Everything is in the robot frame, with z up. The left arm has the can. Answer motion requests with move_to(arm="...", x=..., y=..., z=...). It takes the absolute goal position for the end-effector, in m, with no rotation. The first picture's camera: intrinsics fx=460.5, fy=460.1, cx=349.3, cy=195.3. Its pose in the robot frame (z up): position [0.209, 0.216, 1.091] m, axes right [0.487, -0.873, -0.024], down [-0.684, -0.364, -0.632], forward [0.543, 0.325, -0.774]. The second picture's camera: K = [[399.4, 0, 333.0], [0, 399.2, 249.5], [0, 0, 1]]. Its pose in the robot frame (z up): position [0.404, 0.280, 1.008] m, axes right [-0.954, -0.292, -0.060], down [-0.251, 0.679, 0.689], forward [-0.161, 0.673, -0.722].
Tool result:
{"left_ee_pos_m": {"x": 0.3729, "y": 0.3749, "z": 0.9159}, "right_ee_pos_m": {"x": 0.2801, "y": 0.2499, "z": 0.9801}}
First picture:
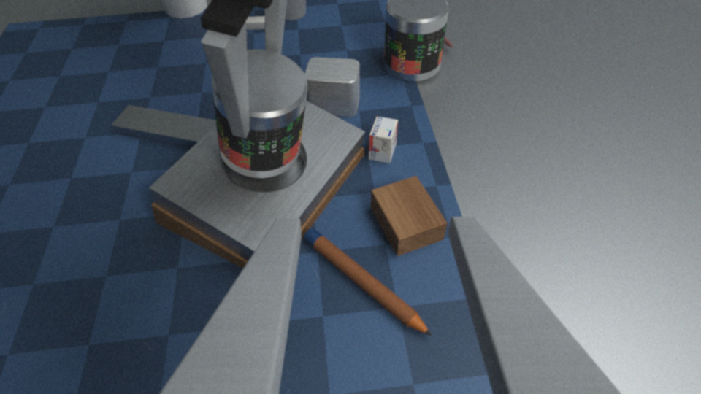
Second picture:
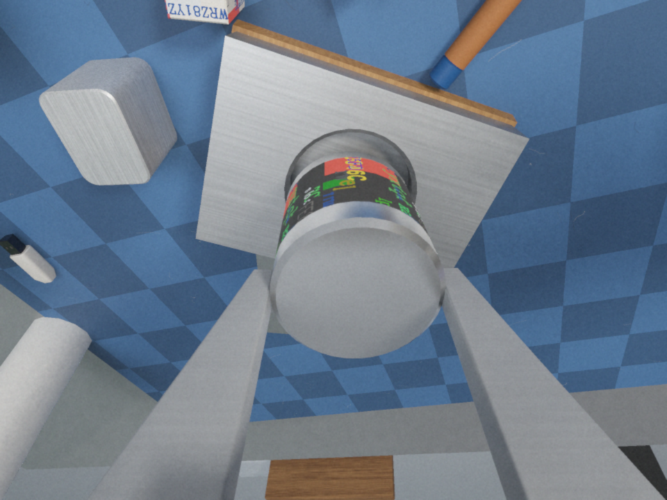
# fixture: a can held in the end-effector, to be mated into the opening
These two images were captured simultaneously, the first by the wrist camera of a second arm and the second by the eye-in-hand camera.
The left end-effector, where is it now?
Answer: {"x": 0.3729, "y": 0.3749, "z": 0.9159}
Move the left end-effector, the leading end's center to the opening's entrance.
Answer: move_to(arm="left", x=0.3727, y=0.3731, z=0.9068)
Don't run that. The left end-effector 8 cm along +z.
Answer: move_to(arm="left", x=0.3729, y=0.3749, z=0.9959)
